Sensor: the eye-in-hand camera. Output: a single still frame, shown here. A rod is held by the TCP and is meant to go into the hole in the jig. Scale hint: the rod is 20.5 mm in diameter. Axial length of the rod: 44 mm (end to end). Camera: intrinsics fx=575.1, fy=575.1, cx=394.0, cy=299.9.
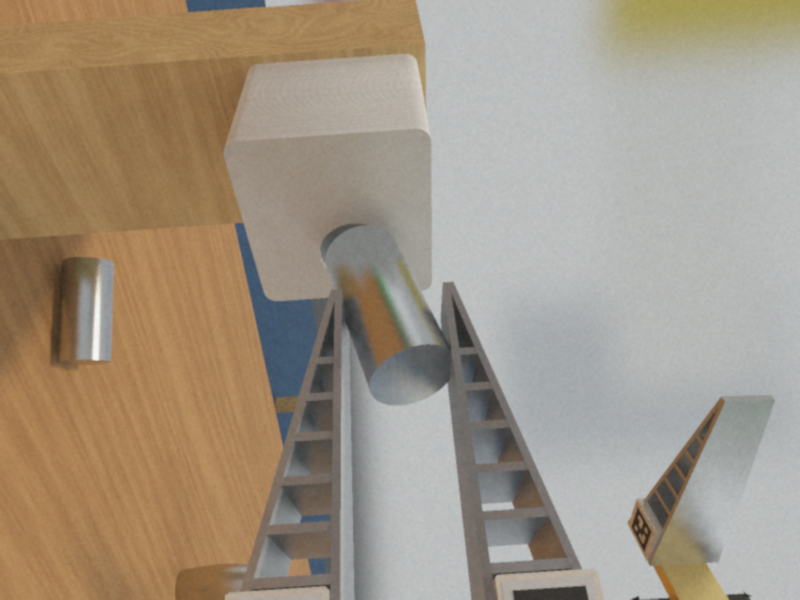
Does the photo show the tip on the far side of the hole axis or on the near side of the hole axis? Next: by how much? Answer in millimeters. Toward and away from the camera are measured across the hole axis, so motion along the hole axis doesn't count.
Near side, 5 mm
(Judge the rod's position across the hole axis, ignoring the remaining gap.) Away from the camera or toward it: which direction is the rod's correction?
Away from the camera.
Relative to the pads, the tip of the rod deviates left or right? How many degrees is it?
Left, 14.8 degrees
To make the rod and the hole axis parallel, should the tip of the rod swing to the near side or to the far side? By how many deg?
Near side, 1.3 degrees
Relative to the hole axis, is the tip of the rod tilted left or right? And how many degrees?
Left, 14.8 degrees
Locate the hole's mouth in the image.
(357, 253)
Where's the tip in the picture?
(361, 255)
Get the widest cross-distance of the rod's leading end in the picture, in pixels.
74 px
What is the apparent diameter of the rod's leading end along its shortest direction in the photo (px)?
56 px
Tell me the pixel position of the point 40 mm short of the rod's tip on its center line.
(407, 363)
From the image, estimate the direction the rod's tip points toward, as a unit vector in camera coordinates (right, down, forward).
[-0.30, -0.66, 0.68]
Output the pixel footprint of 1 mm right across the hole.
3.5
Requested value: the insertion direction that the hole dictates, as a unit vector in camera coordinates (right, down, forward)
[-0.05, -0.71, 0.71]
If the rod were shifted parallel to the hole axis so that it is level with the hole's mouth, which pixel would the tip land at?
(361, 240)
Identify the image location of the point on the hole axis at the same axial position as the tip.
(357, 268)
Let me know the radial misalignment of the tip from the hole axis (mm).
5 mm
